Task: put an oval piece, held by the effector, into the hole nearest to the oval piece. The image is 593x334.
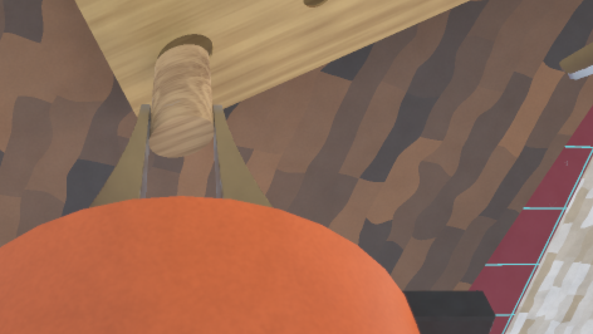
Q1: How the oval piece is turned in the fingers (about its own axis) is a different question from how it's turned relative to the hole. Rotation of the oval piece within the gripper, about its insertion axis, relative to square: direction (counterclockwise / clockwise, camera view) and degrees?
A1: counterclockwise, 24°
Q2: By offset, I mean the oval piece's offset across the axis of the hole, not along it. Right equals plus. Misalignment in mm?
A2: -1.9 mm
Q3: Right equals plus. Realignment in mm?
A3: 1.9 mm
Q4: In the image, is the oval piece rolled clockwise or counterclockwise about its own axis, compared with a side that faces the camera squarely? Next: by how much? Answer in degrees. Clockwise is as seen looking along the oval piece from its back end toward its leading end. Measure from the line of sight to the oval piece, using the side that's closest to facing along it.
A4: Counterclockwise, 24°
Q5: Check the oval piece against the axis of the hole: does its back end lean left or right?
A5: Left
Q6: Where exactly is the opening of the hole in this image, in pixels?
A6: [185, 55]
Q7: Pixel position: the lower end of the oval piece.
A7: [181, 63]
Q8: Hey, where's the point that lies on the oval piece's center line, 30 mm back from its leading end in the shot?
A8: [181, 117]
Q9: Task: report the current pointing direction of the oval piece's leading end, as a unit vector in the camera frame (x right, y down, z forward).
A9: [-0.02, -0.50, 0.87]
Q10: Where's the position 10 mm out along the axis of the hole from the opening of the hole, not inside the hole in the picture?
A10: [190, 68]
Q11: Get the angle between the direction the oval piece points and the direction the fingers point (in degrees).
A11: 0°
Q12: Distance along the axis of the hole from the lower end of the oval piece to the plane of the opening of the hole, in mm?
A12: 5.1 mm
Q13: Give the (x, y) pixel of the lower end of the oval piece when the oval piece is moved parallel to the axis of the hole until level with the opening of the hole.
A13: [179, 56]
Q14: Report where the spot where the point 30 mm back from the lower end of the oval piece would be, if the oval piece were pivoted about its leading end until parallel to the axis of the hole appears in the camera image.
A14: [199, 110]
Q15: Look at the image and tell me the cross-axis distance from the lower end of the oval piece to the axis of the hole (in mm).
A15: 2.0 mm
